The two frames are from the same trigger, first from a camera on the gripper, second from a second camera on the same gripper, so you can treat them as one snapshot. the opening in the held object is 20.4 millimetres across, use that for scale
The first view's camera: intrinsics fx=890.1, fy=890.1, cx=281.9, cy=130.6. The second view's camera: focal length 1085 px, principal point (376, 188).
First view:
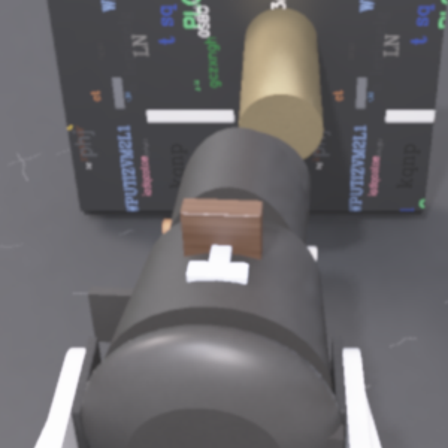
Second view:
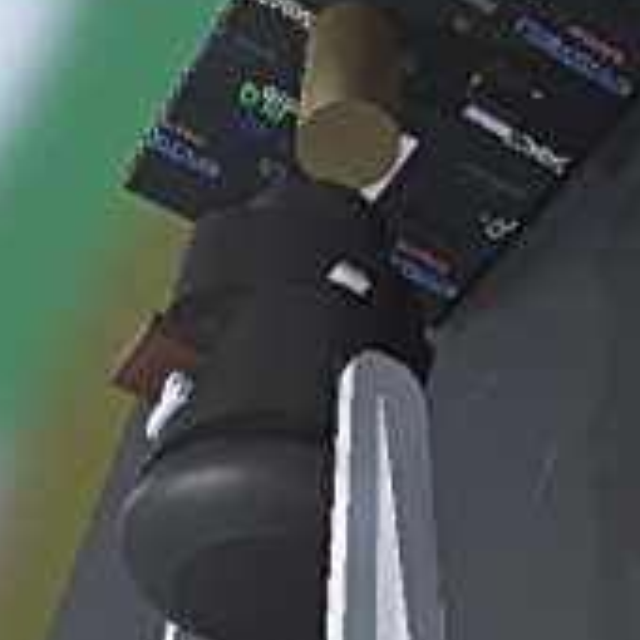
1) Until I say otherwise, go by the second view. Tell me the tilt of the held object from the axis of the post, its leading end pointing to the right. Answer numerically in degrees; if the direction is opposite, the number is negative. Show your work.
Leading end at (314, 238)
50 mm back along its center line: (284, 473)
If it were straight, that would be at (295, 461)
The difference has a component of 10.6 px to the left
At about 7.55 px/mm, that's 10.6 / 7.55 = 1.4 mm
Its tail end leans asin(1.4 / 50) = 2° that way, so its leading end points to the right
Answer: 2
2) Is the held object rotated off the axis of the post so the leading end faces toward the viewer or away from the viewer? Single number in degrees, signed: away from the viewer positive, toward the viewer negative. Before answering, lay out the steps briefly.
If it were straight, the held object would be seen about 36° from end-on
It's seen about 39° from end-on
Its tail end leans 39 - 36 = 3° away from the viewer, so its leading end points toward the viewer
Answer: -3
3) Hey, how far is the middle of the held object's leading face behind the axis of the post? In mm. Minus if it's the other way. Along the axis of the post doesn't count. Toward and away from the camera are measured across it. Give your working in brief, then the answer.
The second view: leading end at (314, 238), post at (348, 146)
The first view: leading end at (248, 181), post at (280, 130)
Let g be the gap along the axis, d the offset away from the second view's camera, and s the offset to the right in the second view
s ≈ -5.1 mm
In the second view it looks 16.0 mm out along the axis: 0.52 g + 0.86 d + 0.02 s = 16.0
In the first view it looks -6.8 mm across the axis (right is positive): -0.88 d + 0.48 s = -6.8
Solving: g = 22.8 mm, d = 4.9 mm
Answer: 4.9
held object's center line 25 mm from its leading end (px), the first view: (236, 261)
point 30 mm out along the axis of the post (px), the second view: (344, 241)
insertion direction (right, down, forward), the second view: [0.00, -0.55, 0.84]
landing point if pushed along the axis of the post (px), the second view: (319, 167)
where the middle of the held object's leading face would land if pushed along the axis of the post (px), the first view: (251, 122)
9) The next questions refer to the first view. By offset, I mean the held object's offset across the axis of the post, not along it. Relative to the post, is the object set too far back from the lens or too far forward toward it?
Too far forward toward the lens, 1.9 mm.
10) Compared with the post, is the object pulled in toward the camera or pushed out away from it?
Pulled in
